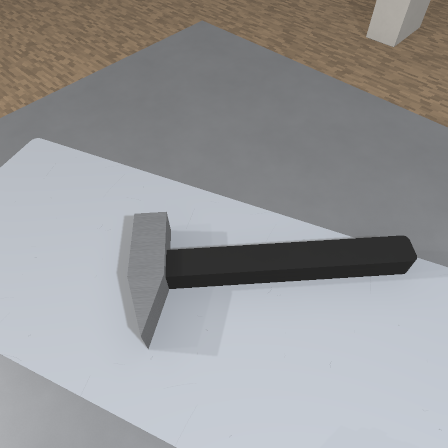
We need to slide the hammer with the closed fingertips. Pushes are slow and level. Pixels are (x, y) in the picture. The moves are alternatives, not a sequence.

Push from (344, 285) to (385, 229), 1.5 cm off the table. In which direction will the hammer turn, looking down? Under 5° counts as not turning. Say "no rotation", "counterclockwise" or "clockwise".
counterclockwise

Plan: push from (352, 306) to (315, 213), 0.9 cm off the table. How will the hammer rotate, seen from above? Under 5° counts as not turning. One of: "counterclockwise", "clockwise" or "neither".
counterclockwise

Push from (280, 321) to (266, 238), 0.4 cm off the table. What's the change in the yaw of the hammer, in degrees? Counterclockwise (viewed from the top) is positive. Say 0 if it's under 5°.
30

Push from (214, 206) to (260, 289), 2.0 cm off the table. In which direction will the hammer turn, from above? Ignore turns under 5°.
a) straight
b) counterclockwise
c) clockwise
c

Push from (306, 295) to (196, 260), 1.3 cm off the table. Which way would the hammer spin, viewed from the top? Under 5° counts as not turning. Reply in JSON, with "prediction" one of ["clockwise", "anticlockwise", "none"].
{"prediction": "anticlockwise"}

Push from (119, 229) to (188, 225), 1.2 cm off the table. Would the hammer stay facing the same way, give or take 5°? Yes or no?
No
